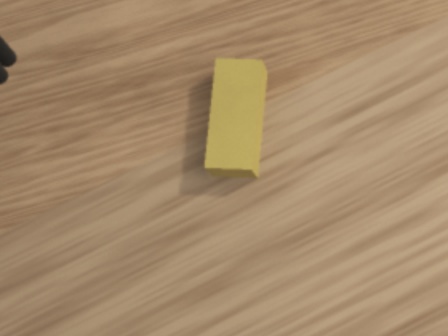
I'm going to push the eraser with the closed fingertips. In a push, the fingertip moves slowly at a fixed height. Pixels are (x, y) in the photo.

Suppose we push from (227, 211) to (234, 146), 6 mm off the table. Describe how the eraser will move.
It slides along with almost no turn.
